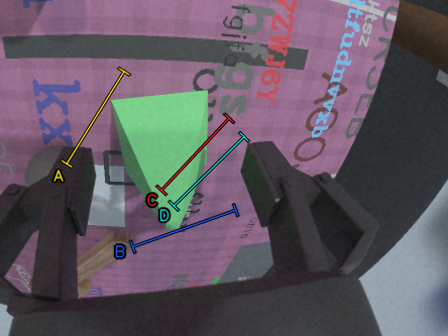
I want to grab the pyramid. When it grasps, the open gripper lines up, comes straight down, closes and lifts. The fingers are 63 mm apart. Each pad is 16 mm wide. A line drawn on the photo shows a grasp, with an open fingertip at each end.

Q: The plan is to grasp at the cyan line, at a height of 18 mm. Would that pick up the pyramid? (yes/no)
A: no
